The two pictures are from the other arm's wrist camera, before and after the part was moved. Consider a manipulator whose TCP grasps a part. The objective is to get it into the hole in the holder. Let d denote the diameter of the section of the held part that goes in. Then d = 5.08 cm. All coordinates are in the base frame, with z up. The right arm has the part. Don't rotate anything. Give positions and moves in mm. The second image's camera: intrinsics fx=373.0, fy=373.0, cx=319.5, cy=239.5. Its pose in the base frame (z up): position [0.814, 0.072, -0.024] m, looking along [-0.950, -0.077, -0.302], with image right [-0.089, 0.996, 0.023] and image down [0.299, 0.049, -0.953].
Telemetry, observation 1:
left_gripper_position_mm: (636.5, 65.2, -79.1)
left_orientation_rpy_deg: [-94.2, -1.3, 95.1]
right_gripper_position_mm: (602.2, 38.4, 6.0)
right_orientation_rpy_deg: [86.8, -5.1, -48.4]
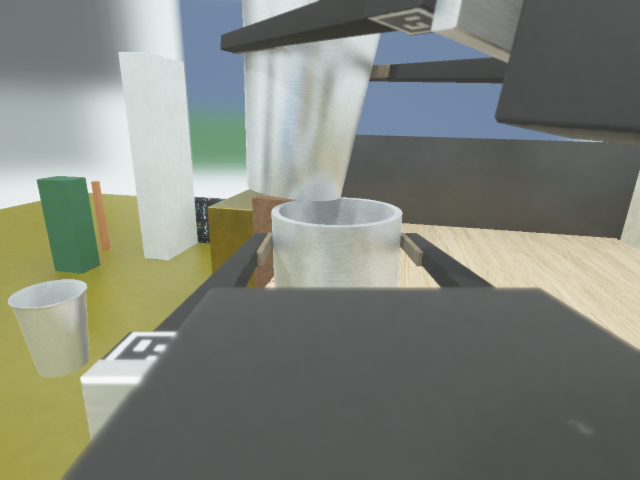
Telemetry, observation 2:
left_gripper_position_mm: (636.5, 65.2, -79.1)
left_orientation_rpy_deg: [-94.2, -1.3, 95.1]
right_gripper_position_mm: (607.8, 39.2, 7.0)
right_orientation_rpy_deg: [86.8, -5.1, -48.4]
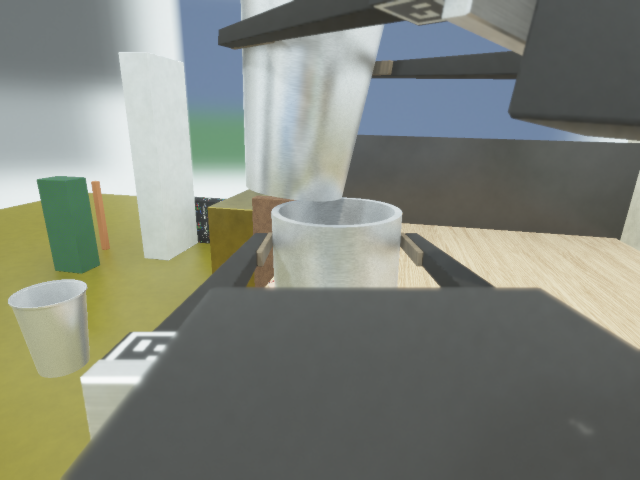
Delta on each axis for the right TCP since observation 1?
(5.6, 0.8, 1.0)

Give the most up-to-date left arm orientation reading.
[-94.2, -1.3, 95.1]

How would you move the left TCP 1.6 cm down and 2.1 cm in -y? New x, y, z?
(636.5, 44.2, -95.1)
